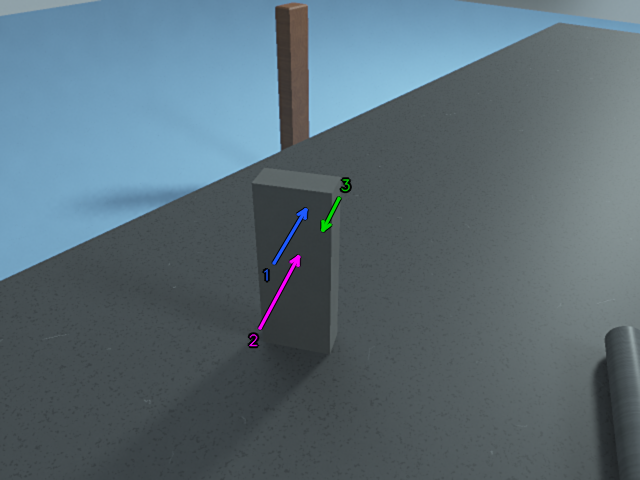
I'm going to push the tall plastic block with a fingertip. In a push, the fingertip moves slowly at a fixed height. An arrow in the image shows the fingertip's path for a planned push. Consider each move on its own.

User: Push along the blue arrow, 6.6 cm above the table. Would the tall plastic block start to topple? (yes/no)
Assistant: yes

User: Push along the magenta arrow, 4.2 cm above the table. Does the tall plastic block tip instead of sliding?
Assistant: Yes
